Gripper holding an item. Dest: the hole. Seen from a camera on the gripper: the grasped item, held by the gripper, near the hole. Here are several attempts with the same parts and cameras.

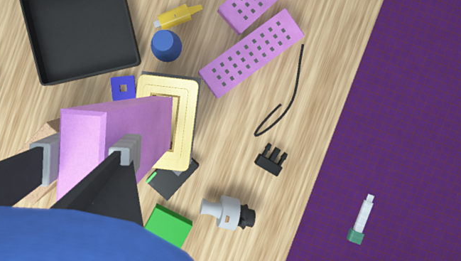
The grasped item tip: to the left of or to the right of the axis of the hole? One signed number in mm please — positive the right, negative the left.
0
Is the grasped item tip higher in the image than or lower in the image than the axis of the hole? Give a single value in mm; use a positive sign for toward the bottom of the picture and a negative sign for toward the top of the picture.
-3
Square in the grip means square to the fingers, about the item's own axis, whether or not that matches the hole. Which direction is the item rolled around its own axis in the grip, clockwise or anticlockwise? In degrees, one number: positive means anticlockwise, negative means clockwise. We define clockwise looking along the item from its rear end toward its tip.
0.0
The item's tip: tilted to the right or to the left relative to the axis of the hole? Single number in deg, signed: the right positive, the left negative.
7.7
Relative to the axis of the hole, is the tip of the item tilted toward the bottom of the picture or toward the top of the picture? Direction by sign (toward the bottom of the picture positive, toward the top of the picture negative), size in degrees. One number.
1.1
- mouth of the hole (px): [162, 122]
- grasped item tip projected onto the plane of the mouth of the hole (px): [162, 119]

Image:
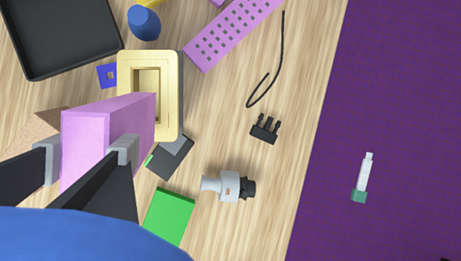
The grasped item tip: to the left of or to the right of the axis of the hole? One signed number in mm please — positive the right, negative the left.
1
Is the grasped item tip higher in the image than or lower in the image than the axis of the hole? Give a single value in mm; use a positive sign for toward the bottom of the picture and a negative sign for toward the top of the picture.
17
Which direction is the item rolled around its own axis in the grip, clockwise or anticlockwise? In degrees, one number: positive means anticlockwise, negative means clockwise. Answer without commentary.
0.9
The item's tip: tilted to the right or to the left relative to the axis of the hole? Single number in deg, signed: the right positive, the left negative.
1.1
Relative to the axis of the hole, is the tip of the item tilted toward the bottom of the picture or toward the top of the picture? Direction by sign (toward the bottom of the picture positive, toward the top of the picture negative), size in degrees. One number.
-0.7
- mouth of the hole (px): [145, 95]
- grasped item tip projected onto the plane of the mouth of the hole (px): [146, 115]

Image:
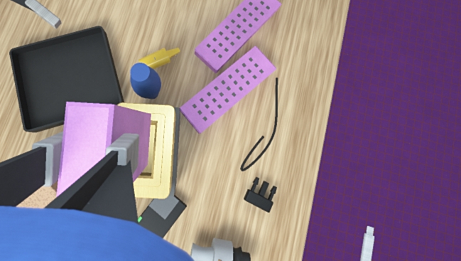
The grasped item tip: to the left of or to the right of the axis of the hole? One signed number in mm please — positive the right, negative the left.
1
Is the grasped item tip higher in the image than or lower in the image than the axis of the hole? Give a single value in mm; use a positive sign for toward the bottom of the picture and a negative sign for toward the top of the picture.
-8
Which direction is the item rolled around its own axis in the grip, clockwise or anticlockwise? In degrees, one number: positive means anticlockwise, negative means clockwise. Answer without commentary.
0.0
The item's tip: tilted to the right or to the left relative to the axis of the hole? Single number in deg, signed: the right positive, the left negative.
-0.4
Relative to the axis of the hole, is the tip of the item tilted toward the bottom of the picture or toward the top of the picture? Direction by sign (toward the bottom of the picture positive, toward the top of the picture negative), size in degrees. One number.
-5.1
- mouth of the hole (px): [140, 148]
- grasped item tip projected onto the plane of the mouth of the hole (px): [141, 138]

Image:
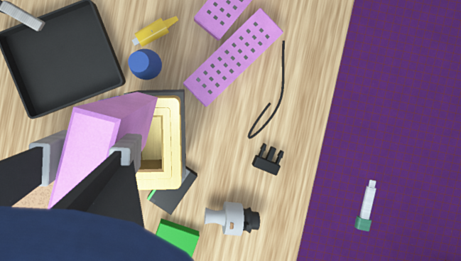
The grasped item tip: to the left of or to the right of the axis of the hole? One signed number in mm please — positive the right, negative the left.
-4
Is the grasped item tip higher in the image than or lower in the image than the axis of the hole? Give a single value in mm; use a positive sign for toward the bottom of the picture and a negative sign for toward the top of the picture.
-23
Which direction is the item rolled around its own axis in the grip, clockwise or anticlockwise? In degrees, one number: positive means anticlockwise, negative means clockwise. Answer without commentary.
-11.7
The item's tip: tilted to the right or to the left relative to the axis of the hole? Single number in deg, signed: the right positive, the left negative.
0.0
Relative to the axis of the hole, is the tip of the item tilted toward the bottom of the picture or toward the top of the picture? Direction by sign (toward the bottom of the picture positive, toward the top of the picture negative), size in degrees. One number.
0.0
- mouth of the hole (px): [148, 143]
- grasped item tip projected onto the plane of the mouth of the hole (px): [143, 117]

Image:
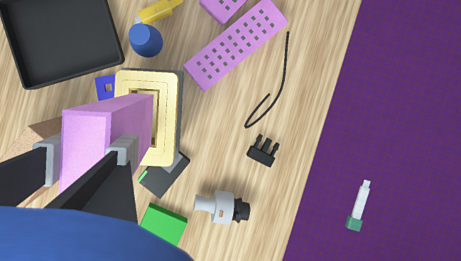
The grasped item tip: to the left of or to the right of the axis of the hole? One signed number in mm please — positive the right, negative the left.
0
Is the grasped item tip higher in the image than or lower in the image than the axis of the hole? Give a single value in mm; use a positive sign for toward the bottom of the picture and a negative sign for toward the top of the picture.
0
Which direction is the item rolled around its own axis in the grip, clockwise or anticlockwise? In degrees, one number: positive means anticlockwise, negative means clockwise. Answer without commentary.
0.0
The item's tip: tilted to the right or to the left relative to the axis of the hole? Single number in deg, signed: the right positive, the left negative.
0.0
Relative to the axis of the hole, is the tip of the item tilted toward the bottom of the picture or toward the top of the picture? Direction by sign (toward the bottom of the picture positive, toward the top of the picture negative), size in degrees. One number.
0.0
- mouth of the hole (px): [142, 117]
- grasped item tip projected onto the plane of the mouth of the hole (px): [142, 117]

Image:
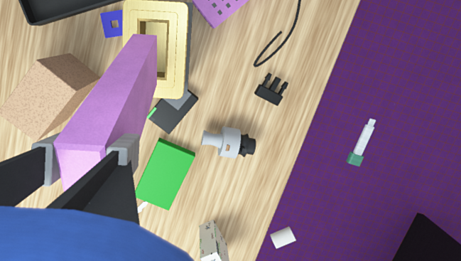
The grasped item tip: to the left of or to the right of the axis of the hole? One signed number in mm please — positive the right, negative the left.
-3
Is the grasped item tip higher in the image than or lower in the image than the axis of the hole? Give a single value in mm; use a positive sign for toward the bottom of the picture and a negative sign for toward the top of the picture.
6
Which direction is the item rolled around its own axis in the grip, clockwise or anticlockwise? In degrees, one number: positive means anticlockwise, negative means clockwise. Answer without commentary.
0.2
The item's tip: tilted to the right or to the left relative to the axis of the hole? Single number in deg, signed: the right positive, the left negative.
1.5
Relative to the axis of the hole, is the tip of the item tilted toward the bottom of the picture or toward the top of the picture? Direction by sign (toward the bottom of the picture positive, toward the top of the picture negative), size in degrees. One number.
-15.5
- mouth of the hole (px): [152, 50]
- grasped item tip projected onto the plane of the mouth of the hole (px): [148, 57]

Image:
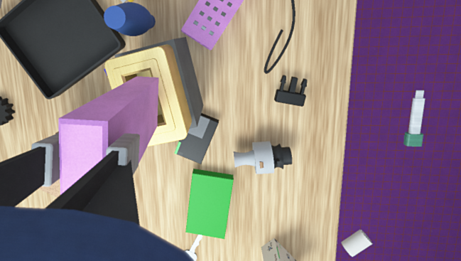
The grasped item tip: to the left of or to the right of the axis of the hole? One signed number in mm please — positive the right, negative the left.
3
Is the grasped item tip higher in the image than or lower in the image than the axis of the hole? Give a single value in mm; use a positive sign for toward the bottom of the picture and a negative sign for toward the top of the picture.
1
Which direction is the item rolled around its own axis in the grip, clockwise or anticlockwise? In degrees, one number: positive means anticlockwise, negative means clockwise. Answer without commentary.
0.4
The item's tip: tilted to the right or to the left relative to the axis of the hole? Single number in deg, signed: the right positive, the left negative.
-5.2
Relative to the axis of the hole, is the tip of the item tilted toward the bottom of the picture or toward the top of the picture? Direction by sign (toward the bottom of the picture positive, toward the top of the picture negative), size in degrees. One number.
2.4
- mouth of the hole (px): [144, 100]
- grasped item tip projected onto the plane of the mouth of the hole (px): [148, 101]

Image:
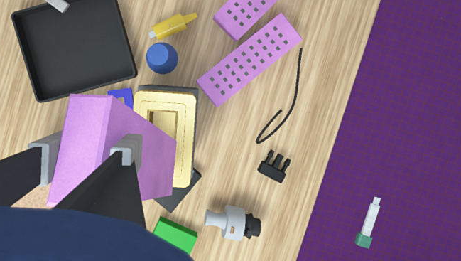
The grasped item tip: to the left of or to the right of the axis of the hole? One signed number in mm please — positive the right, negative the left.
4
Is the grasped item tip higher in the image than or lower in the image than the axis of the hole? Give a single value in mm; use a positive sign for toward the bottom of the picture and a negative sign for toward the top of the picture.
20
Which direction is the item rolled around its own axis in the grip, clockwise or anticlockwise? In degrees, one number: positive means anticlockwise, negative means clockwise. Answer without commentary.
-1.7
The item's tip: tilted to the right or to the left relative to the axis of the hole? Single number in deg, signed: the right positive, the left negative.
8.9
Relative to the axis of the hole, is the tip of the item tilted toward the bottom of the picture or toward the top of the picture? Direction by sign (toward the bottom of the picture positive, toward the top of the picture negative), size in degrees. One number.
19.9
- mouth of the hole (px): [160, 139]
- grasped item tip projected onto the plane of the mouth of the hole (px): [165, 162]
